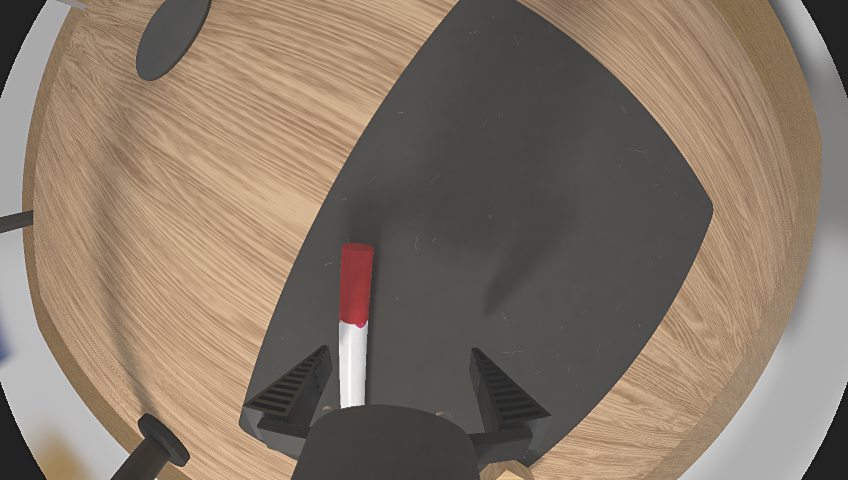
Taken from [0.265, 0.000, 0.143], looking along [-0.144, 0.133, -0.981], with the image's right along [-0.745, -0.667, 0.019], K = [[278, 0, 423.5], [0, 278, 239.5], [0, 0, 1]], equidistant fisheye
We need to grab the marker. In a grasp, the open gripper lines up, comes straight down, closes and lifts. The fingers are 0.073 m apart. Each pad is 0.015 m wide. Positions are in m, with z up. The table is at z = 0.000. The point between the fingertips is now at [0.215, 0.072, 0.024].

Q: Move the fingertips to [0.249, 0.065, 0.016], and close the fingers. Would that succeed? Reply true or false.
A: false

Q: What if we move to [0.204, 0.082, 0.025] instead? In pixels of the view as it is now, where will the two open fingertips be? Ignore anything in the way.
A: [336, 379] and [470, 382]
